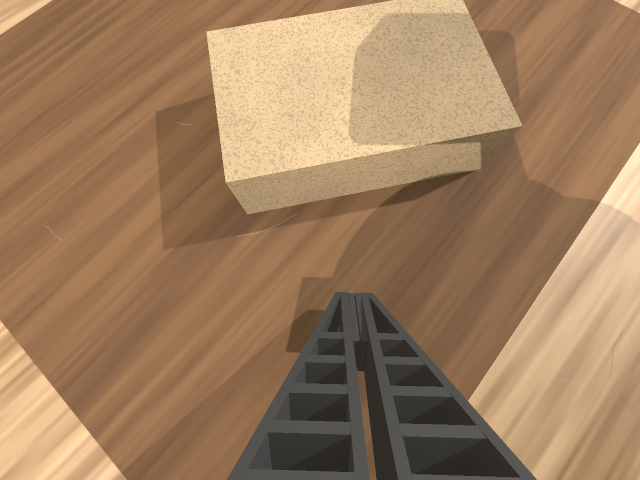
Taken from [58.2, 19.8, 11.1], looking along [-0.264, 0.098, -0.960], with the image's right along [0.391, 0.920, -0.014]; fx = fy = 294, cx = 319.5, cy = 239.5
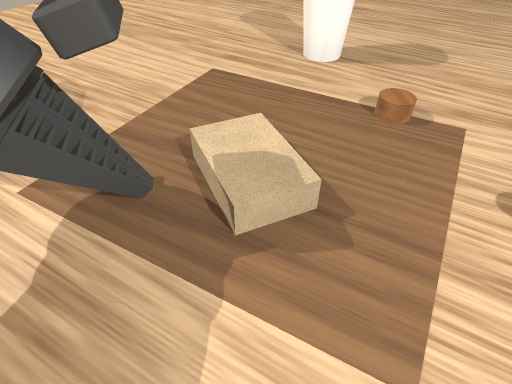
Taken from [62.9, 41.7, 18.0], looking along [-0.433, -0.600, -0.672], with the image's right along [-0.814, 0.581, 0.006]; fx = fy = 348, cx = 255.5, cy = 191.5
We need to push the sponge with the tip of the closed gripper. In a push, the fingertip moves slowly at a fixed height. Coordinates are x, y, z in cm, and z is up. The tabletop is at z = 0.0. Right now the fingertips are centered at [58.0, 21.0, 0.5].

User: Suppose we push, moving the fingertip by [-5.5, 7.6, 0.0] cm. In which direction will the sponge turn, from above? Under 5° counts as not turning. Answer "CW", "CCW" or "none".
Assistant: CCW

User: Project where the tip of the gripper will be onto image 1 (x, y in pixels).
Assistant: [460, 113]

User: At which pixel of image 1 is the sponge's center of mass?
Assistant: [350, 104]

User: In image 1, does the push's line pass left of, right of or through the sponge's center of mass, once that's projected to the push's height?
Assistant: Right of it

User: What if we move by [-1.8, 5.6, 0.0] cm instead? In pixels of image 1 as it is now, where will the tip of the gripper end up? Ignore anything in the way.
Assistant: [464, 205]

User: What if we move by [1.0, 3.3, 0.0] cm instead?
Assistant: [450, 296]
